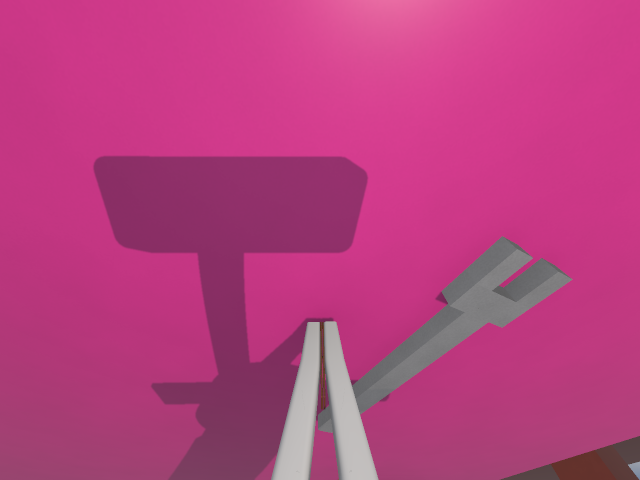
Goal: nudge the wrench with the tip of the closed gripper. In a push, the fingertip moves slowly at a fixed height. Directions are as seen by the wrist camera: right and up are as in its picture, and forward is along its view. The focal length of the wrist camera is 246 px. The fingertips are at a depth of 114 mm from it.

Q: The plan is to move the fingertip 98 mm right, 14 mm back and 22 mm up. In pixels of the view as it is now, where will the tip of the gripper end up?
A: (565, 285)

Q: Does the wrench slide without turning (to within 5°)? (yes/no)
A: no
